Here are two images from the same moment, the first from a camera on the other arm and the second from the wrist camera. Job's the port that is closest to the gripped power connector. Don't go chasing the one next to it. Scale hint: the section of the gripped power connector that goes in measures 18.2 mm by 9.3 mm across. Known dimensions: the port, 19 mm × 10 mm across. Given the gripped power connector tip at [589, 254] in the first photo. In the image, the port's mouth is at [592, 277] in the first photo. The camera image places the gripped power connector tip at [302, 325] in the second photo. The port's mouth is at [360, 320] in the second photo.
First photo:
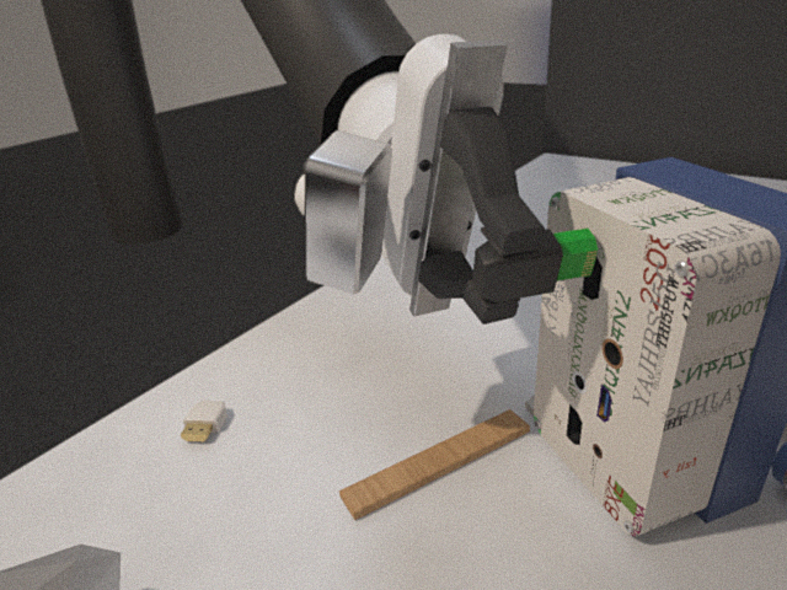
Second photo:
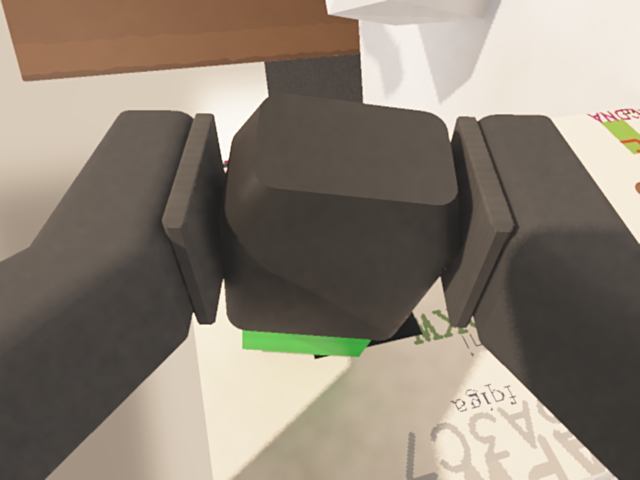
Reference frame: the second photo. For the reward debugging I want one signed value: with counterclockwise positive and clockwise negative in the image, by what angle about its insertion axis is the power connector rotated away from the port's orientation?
-16°
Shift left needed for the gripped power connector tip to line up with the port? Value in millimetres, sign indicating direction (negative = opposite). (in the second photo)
-9.3
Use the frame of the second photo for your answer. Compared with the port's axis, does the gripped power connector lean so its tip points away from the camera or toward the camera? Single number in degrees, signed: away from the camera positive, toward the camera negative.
8
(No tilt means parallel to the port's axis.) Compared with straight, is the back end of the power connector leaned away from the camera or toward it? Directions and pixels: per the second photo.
Toward the camera
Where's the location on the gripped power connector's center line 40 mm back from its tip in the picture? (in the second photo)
[350, 167]
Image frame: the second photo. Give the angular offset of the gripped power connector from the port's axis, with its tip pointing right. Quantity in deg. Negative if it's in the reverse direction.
-6
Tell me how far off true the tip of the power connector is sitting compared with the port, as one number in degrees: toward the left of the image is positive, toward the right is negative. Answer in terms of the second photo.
6°
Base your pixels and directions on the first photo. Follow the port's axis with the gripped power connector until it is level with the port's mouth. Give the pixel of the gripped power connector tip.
[595, 253]
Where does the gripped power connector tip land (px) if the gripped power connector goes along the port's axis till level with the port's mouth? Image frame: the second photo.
[301, 333]
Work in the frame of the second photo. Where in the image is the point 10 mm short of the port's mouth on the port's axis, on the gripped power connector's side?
[369, 287]
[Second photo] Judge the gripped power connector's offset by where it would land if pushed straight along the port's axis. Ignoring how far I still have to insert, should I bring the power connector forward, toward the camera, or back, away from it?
I should bring it back.
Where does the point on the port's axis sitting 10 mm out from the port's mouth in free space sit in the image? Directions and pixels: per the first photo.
[569, 283]
